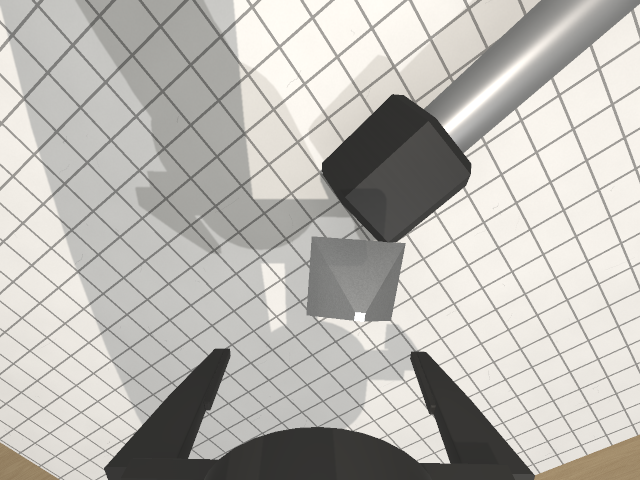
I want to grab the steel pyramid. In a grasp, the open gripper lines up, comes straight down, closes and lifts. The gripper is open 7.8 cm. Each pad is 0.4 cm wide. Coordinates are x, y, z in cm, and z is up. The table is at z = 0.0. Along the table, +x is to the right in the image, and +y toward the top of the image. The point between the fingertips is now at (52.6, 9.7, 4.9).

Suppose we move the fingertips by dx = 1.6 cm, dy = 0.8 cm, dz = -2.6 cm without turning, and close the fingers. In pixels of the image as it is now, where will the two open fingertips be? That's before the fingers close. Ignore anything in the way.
(275, 301) and (431, 303)

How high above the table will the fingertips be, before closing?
2.2 cm

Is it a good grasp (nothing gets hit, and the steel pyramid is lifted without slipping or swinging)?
No

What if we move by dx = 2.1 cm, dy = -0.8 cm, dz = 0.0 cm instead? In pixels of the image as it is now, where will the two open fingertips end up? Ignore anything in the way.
(279, 366) and (456, 369)

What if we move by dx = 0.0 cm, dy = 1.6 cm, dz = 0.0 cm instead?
(226, 321) and (414, 323)

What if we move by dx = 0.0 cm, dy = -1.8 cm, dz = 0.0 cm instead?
(234, 382) and (406, 385)

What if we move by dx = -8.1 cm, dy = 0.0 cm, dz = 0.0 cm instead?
(46, 350) and (224, 353)

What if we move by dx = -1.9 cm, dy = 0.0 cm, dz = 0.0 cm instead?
(187, 351) and (367, 354)

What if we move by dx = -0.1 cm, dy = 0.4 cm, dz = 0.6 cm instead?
(224, 354) and (413, 357)

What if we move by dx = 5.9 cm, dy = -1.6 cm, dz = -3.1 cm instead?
(357, 335) and (502, 337)
